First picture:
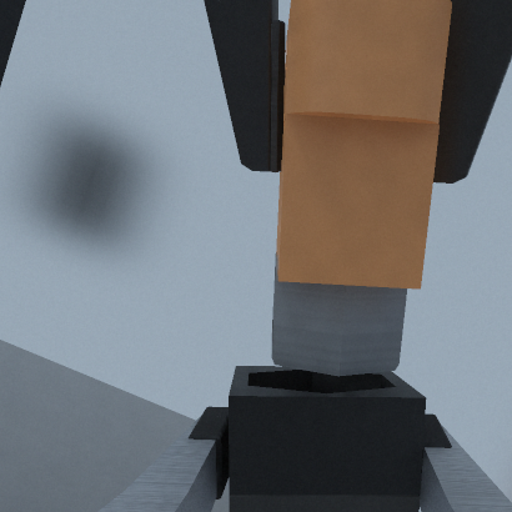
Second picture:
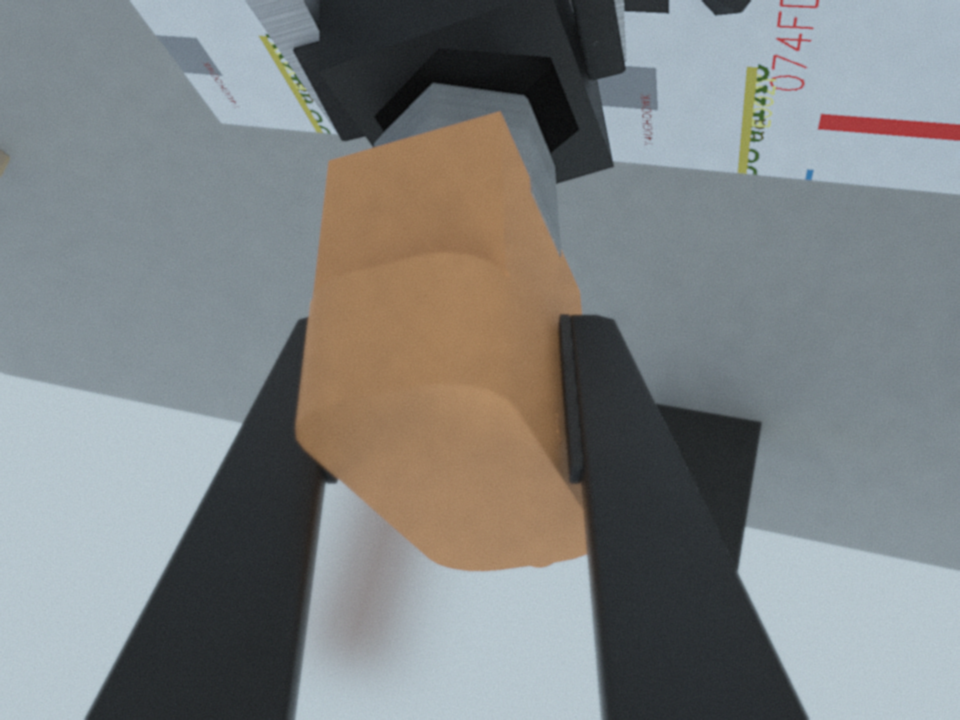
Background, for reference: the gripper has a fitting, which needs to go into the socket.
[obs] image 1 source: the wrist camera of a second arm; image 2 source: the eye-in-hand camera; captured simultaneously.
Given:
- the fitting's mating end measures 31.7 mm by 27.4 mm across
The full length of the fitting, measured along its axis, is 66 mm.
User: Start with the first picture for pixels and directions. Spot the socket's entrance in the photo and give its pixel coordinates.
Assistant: (318, 379)
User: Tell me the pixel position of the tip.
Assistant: (332, 359)
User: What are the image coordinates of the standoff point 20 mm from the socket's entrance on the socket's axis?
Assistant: (321, 289)
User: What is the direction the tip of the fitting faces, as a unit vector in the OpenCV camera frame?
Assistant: [-0.06, 0.94, 0.33]
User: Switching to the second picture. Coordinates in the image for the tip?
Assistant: (465, 148)
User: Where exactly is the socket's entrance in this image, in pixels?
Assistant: (478, 123)
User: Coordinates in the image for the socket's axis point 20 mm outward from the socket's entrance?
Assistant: (488, 214)
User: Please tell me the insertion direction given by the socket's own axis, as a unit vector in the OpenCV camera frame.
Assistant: [-0.08, -0.87, 0.48]
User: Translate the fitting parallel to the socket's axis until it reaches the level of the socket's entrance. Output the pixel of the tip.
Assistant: (464, 129)
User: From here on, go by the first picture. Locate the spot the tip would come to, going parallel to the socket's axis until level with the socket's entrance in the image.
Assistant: (331, 379)
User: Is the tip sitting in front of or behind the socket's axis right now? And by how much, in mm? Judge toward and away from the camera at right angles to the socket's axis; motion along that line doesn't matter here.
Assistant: 0.6 mm behind
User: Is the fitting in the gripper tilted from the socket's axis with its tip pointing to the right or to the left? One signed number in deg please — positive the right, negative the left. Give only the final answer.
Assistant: -3
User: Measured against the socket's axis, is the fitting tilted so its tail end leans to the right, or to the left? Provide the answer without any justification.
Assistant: Right
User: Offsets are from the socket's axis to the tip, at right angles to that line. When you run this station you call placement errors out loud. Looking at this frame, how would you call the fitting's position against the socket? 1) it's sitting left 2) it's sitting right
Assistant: 2
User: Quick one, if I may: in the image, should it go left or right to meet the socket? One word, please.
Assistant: left
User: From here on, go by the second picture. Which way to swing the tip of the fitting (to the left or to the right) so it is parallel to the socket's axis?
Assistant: Left
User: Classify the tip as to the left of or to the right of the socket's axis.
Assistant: Left
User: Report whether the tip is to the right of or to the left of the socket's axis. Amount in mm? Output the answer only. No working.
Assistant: 2.7 mm left
